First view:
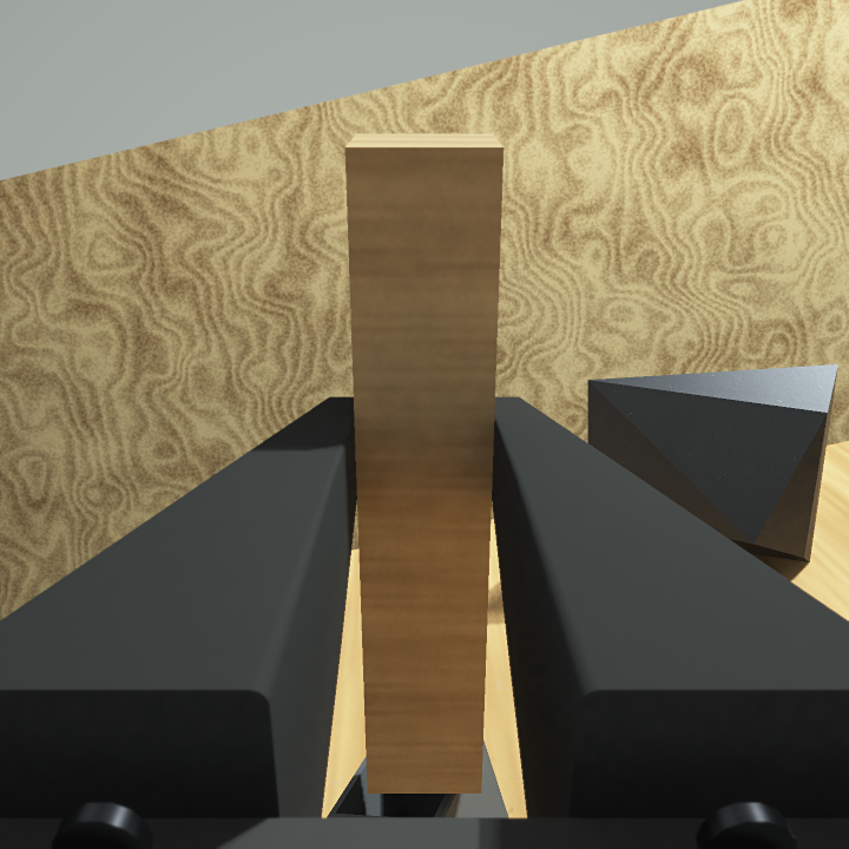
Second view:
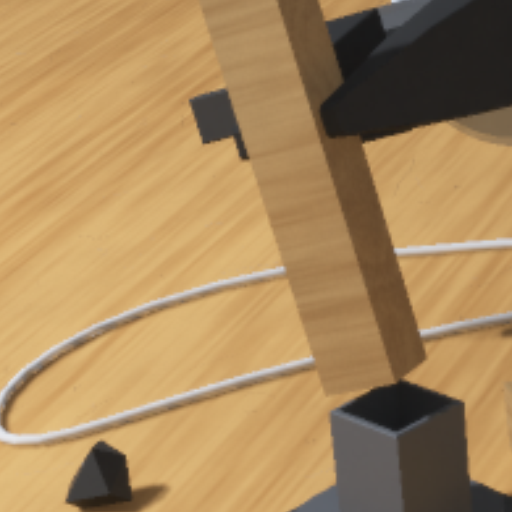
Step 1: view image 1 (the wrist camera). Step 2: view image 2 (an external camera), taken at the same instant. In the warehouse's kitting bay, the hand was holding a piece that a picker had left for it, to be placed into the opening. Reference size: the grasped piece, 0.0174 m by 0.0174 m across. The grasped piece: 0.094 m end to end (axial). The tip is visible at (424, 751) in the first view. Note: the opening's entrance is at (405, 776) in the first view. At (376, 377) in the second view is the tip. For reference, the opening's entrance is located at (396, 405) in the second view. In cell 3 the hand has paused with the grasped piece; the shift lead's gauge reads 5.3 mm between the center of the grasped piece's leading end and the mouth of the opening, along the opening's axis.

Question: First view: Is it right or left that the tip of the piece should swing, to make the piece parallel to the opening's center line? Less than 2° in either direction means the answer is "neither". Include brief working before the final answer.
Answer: Tip at (424, 751)
50 mm back along its center line: (424, 474)
If it were straight, that would be at (327, 470)
The difference has a component of 85.7 px right
At about 6.98 px/mm, that's 85.7 / 6.98 = 12.3 mm
Its rear end leans asin(12.3 / 50) = 14° that way, so its tip points left
=> right

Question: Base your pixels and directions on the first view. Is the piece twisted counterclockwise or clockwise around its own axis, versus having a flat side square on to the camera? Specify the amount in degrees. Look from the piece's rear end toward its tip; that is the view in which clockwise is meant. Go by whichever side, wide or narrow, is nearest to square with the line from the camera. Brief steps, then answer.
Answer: Across its tip, its midline runs from (370, 751) to (478, 751)
Square to the camera, that would run from (370, 751) to (478, 751)
So it's rolled about 0°
=> 0°

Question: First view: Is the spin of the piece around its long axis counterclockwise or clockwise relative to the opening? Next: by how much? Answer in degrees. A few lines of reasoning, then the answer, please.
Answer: Across its tip, its midline runs from (370, 751) to (478, 751)
Matched to the opening, that would run from (375, 736) to (475, 766)
So it's rolled about 22° counterclockwise
=> counterclockwise, 22°

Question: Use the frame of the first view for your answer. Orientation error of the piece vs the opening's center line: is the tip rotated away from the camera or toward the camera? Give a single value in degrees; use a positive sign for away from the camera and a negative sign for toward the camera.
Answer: 12

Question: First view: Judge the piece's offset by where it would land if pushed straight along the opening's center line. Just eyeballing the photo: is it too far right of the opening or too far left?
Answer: It's too far right.
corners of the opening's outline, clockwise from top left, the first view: (381, 740), (471, 741), (432, 819), (335, 813)
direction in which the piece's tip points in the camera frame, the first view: [0.00, 0.92, 0.40]
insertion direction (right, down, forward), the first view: [0.29, 0.92, 0.26]
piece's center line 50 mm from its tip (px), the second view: (307, 155)
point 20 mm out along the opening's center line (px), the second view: (388, 322)
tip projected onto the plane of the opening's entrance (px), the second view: (378, 399)
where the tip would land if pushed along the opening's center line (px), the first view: (433, 777)

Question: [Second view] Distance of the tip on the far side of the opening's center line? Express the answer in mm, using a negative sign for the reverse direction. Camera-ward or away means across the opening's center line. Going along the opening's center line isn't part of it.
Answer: 3.9
